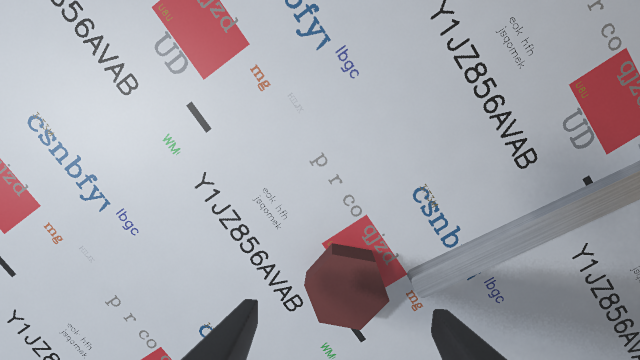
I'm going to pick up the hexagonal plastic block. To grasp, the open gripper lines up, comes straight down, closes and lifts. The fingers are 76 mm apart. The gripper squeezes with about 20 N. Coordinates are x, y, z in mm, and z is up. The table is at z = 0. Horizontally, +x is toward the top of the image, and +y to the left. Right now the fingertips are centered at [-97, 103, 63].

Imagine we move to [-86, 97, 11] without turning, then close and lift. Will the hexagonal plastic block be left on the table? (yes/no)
yes

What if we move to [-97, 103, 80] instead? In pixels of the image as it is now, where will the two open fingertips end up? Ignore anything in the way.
[247, 338] and [447, 350]

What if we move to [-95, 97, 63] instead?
[270, 308] and [445, 318]

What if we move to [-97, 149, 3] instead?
[210, 253] and [326, 258]

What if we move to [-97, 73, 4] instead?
[326, 255] and [445, 261]

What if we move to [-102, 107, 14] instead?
[271, 269] and [396, 275]
